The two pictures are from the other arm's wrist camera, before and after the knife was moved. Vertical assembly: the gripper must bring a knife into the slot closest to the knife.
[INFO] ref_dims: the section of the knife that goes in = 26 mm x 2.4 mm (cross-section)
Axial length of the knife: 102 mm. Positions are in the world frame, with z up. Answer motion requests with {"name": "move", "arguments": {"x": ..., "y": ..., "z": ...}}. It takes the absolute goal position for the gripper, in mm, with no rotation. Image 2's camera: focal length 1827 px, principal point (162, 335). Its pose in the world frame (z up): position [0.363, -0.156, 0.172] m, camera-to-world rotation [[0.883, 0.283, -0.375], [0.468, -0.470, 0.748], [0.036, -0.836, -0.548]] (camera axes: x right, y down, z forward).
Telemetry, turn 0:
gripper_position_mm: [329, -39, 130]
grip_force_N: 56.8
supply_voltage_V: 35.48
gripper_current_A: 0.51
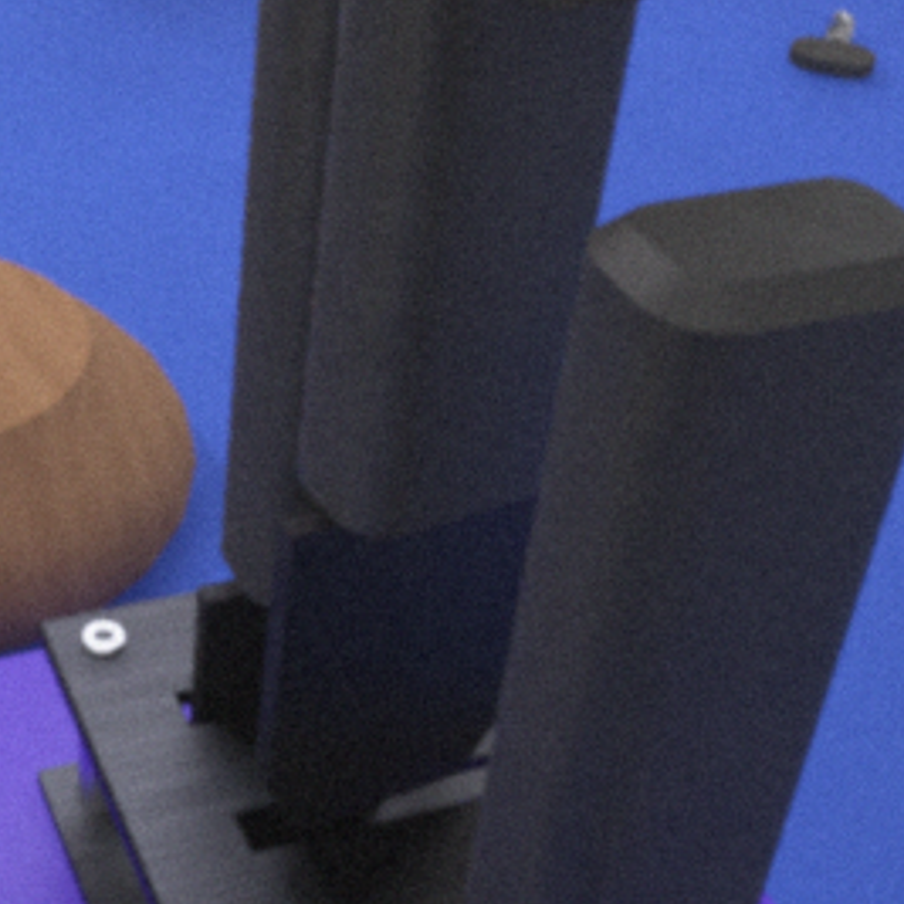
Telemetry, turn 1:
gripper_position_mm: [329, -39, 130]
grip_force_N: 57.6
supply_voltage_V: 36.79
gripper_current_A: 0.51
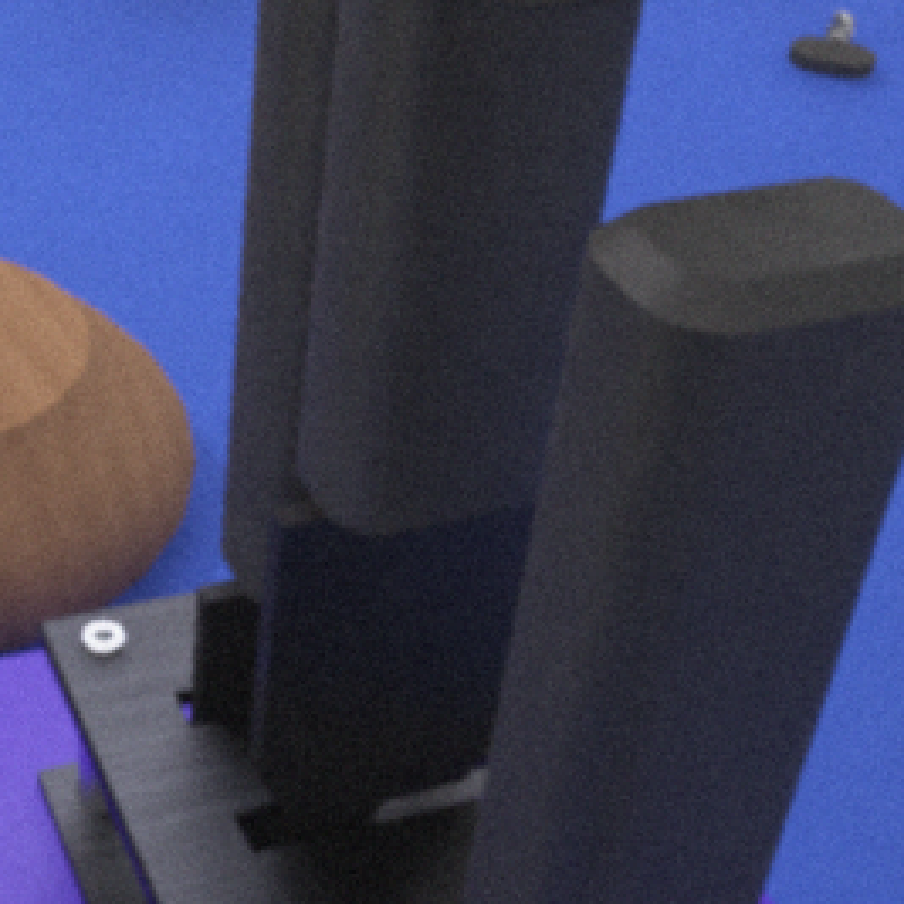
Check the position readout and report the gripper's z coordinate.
130
